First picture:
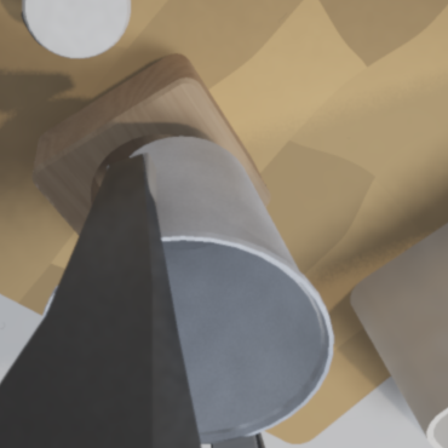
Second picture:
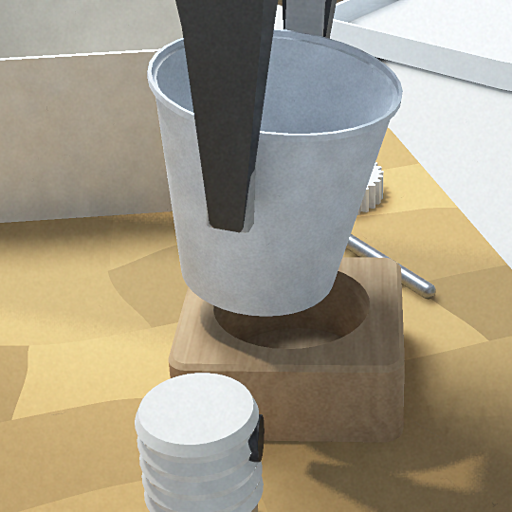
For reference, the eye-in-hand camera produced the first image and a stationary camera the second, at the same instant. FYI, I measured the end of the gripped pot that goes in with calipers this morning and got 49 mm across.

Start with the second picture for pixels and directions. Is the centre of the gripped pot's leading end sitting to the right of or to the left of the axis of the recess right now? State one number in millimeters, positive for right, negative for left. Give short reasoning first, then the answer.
Leading end at (257,270), recess at (291,303)
Gap along the axis ≈ 14.1 mm
Pushed straight in, it lands at (260,307)
Its miss has a component of 31.7 px left
Scale that way ≈ 3.06 px/mm
Offset = 31.7 / 3.06 = 10.4 mm
Answer: -10.4

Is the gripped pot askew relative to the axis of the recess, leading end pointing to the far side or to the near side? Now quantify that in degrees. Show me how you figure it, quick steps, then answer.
If it were straight, the gripped pot would be seen about 59° from end-on
It's seen about 56° from end-on
Its back end leans 59 - 56 = 3° to the near side, so its leading end points to the far side
Answer: Far side, 3 deg

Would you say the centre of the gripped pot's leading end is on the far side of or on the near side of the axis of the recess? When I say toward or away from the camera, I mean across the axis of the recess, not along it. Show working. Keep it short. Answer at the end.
The second picture: leading end at (257,270), recess at (291,303)
The first picture: leading end at (182,196), recess at (157,193)
Let g be the gap along the axis, d the offset away from the second picture's camera, and s the offset to the right in the second picture
s ≈ -10.4 mm
In the second picture it looks 11.0 mm out along the axis: 0.84 g + 0.54 d + 0.01 s = 11.0
In the first picture it looks 8.4 mm across the axis (right is positive): 0.48 d - 0.88 s = 8.4
Solving: g = 14.2 mm, d = -1.6 mm
Answer: Near side

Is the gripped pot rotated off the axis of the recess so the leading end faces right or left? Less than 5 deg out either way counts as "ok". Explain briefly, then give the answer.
Leading end at (257,270)
50 mm back along its center line: (271,130)
If it were straight, that would be at (249,126)
The difference has a component of 21.2 px right
At about 3.37 px/mm, that's 21.2 / 3.37 = 6.3 mm
Its back end leans asin(6.3 / 50) = 7° that way, so its leading end points left
Answer: Left

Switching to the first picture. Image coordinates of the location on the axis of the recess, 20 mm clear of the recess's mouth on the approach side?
(163,224)

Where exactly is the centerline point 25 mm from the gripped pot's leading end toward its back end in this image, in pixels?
(182,242)

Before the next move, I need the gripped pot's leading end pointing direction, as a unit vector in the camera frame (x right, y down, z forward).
[0.05, -0.45, 0.89]

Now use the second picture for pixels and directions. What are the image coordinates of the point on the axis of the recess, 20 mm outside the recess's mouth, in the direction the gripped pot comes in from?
(289,251)

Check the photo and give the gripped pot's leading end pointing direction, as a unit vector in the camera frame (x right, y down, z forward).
[-0.10, 0.84, 0.54]

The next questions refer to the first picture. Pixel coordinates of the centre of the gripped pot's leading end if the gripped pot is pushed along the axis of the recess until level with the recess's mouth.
(176,176)

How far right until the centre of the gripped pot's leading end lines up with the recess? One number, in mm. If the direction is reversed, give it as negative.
-8.6

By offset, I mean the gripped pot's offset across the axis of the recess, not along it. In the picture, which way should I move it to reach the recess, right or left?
left
